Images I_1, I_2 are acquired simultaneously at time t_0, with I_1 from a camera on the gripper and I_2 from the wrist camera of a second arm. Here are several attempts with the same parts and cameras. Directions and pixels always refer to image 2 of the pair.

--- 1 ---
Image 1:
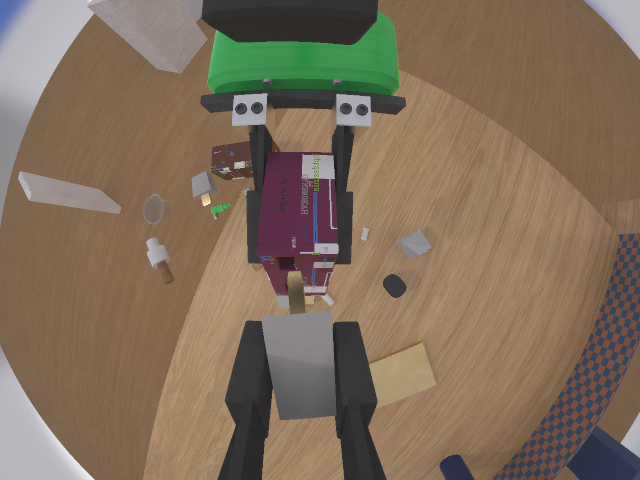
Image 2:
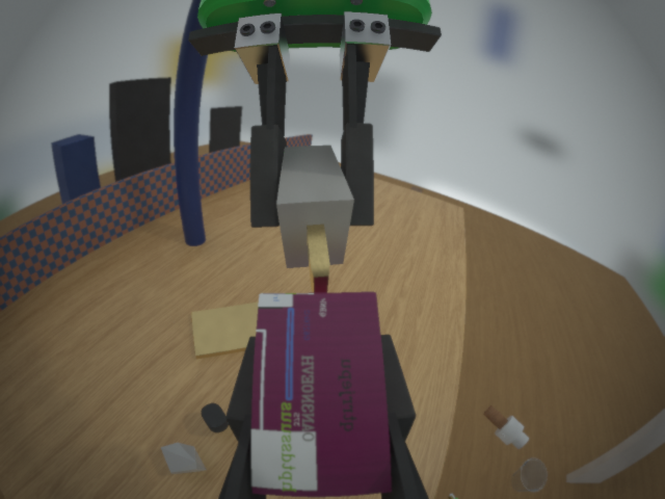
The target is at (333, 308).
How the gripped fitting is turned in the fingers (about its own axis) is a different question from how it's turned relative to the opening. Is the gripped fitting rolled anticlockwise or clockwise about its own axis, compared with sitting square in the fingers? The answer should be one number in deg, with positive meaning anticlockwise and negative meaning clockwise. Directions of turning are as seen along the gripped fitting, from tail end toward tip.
2

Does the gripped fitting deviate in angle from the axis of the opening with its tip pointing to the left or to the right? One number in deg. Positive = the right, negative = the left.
6

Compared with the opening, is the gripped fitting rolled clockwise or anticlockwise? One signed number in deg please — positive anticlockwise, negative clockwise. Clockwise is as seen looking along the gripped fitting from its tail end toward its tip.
2

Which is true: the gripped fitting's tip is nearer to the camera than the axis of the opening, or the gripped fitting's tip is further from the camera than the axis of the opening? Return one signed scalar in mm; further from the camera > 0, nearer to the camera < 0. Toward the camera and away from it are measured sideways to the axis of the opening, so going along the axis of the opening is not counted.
-4

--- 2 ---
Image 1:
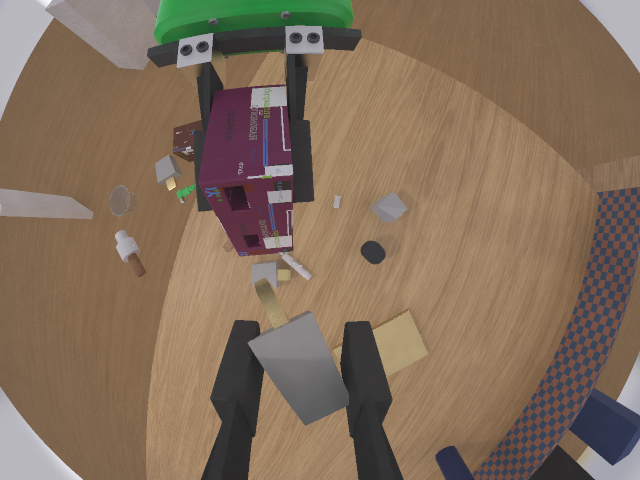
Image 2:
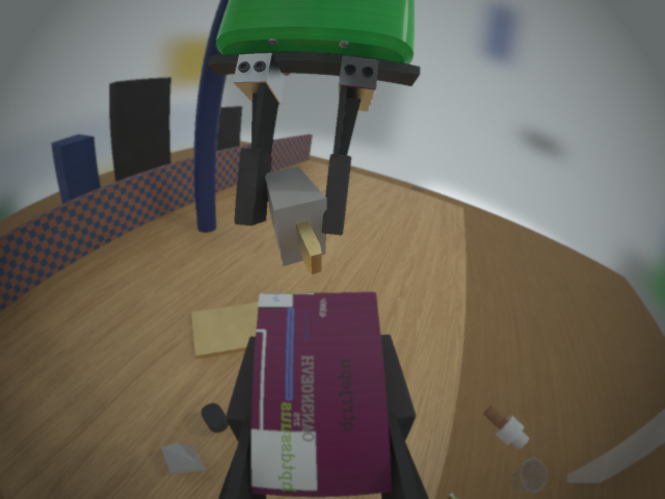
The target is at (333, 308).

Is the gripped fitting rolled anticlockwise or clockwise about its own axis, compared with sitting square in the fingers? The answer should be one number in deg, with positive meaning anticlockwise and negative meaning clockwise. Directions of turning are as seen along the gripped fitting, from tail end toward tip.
-3

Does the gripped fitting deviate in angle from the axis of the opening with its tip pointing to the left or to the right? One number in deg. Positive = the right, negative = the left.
20

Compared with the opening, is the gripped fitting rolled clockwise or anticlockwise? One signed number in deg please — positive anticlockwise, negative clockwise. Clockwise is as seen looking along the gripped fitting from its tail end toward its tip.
2

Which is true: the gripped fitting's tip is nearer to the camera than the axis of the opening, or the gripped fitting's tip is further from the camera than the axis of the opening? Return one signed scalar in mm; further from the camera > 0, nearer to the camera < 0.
18

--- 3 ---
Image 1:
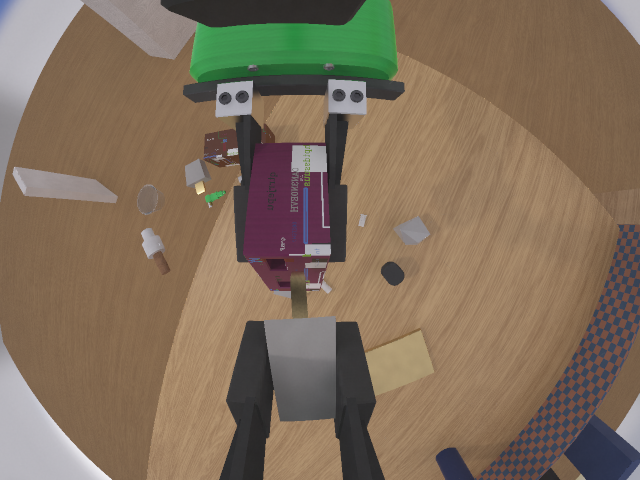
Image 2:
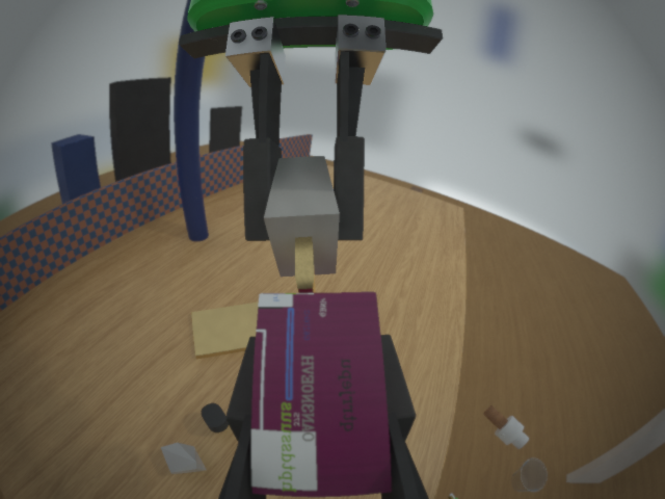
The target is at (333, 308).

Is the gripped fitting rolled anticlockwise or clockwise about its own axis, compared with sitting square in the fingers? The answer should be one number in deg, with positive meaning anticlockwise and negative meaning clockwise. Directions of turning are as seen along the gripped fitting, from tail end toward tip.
0

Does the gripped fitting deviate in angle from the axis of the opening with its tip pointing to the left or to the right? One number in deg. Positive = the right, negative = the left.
3

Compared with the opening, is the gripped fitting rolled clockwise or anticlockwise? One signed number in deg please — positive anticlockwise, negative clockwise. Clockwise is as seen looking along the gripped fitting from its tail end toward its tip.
0

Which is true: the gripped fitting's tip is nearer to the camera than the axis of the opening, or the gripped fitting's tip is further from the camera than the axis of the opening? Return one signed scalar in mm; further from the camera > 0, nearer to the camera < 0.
0

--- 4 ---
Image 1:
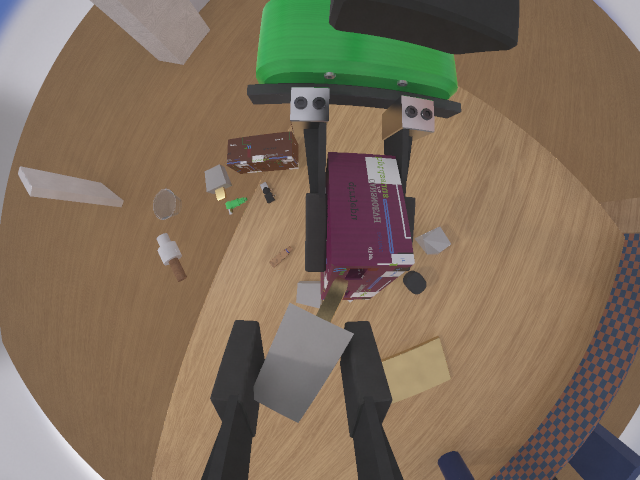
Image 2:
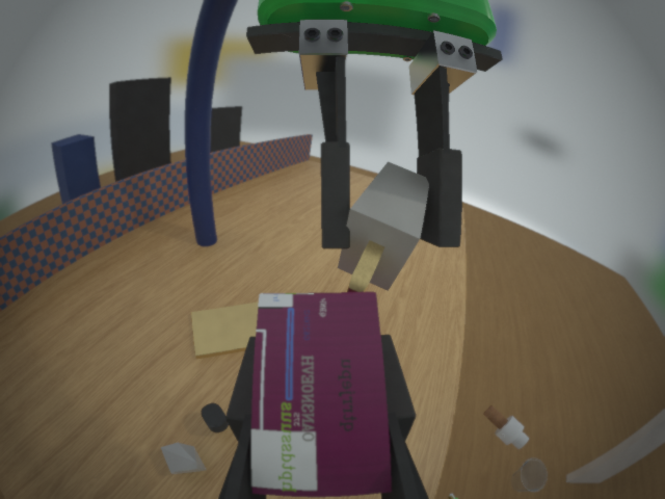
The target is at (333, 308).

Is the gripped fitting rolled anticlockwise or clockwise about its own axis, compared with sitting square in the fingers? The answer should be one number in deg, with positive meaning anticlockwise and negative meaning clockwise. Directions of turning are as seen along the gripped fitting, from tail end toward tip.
5

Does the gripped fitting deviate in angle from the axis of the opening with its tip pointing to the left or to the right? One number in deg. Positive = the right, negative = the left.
-27

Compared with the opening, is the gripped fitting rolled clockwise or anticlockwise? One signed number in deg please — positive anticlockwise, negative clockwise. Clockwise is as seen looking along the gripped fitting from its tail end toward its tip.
4

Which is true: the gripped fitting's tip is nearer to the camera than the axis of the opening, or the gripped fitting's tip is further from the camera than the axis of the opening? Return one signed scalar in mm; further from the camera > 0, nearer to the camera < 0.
1
